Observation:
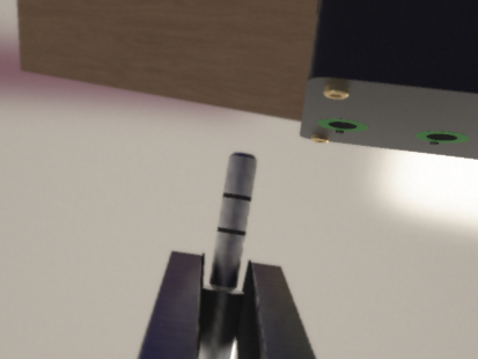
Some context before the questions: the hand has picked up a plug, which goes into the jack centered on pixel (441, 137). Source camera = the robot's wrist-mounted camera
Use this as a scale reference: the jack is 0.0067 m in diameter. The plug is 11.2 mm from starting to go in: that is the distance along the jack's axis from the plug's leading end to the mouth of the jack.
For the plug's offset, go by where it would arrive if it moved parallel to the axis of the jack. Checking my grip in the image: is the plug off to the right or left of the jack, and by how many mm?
Left, 42.1 mm
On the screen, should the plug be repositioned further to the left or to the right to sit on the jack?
It should be repositioned further to the right.
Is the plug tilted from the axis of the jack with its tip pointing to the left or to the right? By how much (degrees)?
Right, 1°
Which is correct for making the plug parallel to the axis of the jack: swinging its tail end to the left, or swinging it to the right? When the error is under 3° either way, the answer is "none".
none
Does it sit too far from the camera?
No.
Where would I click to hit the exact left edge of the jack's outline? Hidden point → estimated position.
[426, 135]
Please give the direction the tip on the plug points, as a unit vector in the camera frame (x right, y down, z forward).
[0.16, -0.98, -0.07]
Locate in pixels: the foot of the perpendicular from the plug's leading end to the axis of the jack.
[433, 186]
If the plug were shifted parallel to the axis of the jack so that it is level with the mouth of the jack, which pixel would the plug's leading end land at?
[251, 102]
